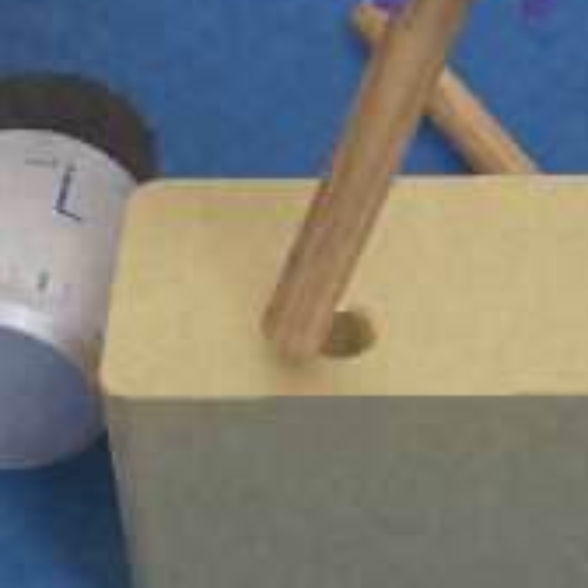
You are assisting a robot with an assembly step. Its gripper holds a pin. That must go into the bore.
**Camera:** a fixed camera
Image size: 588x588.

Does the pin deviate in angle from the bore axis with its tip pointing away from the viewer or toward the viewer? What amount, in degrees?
Away, 5°
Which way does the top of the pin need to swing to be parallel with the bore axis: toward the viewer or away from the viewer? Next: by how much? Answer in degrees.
Away, 5°
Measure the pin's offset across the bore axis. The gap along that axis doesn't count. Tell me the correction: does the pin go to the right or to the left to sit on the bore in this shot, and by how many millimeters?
To the right, 5.5 millimeters
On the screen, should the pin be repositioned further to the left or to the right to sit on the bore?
It should be repositioned further to the right.
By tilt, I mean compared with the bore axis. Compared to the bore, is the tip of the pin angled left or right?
Left.
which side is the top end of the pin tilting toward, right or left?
right
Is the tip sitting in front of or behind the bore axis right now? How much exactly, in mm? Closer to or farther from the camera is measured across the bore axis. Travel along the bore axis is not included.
In front, 2.1 mm
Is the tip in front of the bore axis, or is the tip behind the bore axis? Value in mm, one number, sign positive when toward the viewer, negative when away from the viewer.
2.1
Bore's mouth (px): (339, 330)
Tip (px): (289, 337)
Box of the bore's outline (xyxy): [304, 306, 374, 354]
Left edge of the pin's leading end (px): (267, 334)
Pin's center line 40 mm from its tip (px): (404, 70)
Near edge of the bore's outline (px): (341, 354)
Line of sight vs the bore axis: 47°
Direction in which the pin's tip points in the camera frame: [-0.31, 0.68, 0.67]
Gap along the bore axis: 1.4 mm
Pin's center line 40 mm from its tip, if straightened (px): (261, 42)
